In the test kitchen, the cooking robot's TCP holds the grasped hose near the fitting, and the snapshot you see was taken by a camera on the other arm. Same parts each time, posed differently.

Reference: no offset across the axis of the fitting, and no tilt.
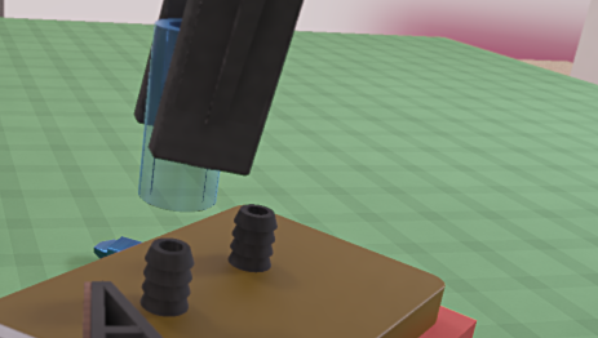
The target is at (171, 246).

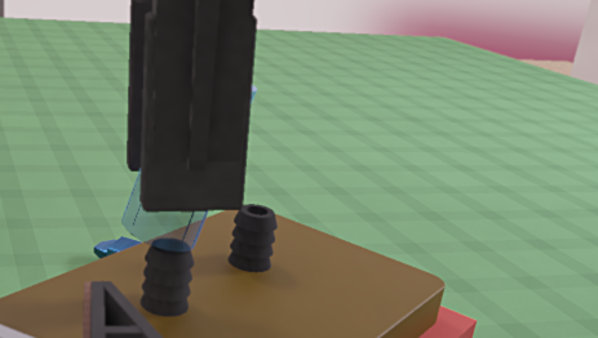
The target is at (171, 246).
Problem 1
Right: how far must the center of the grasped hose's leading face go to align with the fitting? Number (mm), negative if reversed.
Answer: 2.9

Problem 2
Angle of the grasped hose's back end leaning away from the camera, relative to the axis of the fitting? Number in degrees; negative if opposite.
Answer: 2

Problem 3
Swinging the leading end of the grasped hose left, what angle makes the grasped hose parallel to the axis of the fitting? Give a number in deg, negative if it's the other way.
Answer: -14

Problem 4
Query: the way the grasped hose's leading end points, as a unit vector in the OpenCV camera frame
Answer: [-0.32, 0.90, 0.29]

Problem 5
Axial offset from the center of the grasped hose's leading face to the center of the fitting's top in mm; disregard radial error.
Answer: 2.7 mm

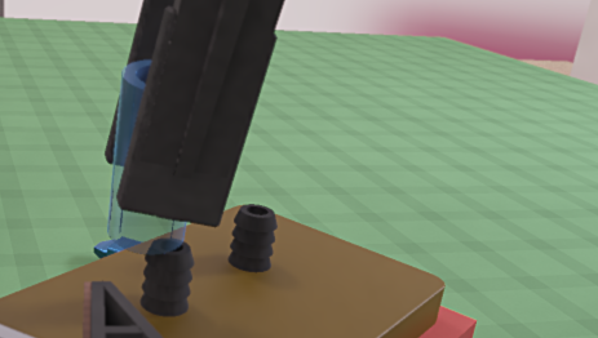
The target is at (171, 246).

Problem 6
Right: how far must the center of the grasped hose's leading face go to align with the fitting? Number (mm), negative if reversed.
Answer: 5.2

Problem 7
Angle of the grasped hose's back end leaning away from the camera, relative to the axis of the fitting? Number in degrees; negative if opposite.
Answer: -10

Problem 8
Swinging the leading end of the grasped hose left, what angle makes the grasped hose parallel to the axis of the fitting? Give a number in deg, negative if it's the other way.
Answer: -1

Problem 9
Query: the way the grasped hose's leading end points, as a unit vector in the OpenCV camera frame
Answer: [-0.08, 0.87, 0.48]

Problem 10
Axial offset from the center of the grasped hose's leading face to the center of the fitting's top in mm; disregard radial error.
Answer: 2.8 mm

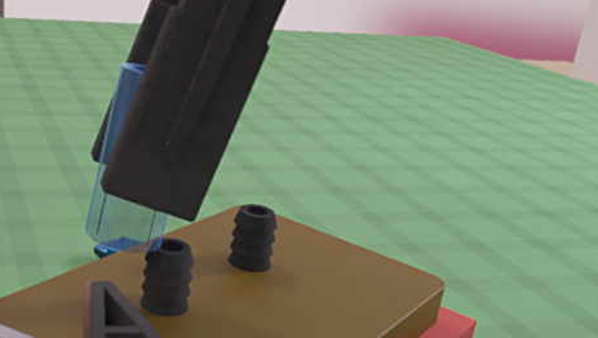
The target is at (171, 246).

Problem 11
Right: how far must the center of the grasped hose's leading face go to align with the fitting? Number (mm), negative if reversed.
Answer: 9.7

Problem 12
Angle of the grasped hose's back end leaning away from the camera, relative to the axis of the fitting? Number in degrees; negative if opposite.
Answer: 6

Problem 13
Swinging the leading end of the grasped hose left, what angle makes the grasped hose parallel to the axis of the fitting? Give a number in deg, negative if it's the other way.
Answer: -7

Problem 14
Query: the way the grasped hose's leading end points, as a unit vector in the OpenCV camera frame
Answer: [-0.21, 0.95, 0.23]

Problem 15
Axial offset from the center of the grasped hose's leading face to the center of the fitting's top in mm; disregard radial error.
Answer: 1.3 mm

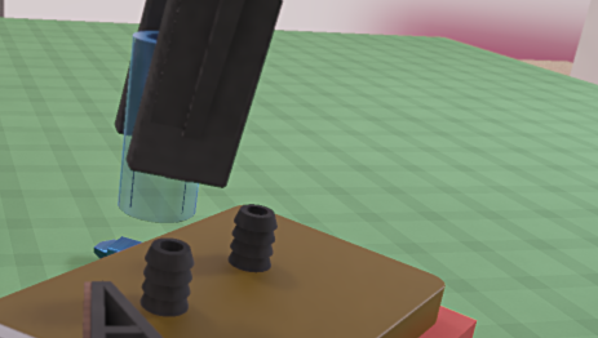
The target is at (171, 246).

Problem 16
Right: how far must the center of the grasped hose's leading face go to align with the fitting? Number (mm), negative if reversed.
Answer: 3.6

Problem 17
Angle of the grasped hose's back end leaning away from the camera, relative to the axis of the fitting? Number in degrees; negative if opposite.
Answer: 1

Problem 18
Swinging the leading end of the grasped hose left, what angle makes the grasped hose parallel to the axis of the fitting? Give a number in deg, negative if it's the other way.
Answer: 0

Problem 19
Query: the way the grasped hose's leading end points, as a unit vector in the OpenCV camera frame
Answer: [-0.08, 0.95, 0.31]

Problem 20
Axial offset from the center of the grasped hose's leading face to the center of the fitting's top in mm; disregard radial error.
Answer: 7.9 mm

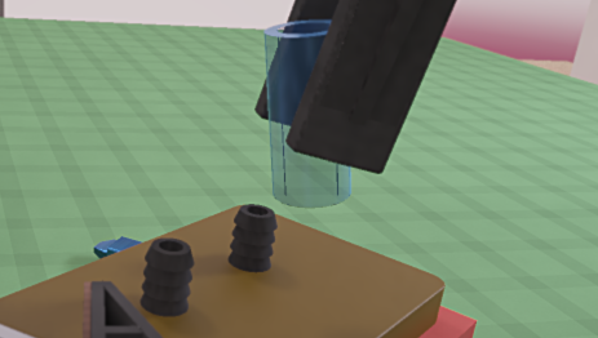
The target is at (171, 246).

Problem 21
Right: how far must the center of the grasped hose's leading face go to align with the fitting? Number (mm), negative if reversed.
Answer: -25.5

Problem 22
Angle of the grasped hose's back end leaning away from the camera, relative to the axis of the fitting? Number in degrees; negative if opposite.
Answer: -3

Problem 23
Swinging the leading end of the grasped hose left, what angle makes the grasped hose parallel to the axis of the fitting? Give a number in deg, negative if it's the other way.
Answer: 11

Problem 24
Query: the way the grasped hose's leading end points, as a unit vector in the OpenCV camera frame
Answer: [0.12, 0.94, 0.33]

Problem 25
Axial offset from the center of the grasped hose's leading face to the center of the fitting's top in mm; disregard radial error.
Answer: 11.7 mm

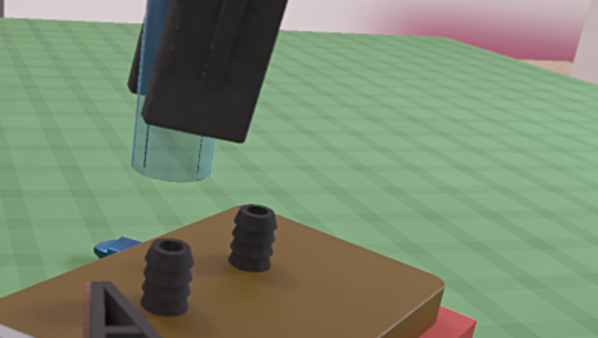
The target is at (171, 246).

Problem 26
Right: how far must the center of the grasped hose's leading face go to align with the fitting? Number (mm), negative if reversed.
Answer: 1.7

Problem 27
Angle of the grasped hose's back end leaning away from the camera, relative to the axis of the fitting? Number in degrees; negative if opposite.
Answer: 0

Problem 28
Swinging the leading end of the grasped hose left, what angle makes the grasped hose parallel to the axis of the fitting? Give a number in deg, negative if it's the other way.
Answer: 0

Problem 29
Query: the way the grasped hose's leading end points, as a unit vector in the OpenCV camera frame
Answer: [-0.08, 0.94, 0.32]

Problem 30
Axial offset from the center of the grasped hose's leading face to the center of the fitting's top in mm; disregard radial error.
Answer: 16.7 mm

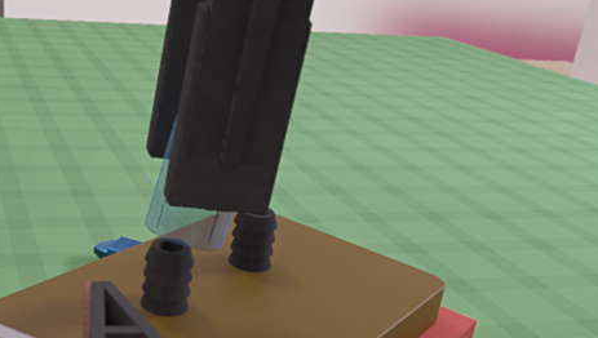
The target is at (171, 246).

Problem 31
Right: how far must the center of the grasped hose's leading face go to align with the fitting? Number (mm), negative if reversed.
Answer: -2.0

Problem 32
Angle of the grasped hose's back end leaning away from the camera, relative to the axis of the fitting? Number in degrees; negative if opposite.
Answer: 8

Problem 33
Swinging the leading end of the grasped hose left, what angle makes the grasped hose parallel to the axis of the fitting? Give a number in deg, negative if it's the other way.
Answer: -10

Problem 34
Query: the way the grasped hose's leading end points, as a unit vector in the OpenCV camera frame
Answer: [-0.27, 0.94, 0.20]

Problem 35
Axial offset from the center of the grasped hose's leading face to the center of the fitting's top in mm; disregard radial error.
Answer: 5.0 mm
